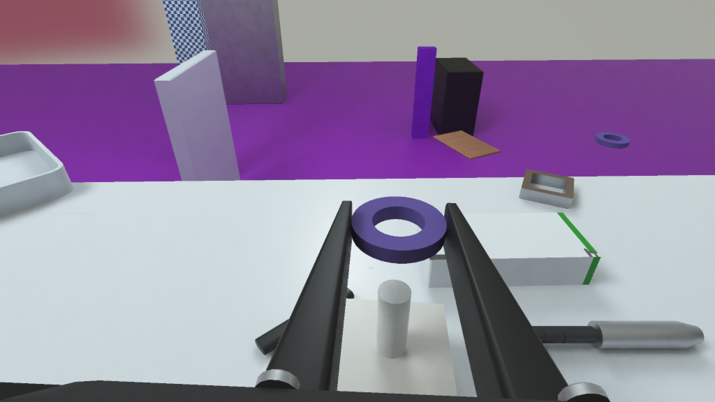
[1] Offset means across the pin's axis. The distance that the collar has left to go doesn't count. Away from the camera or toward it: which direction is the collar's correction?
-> Toward the camera.

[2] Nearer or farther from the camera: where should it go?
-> nearer
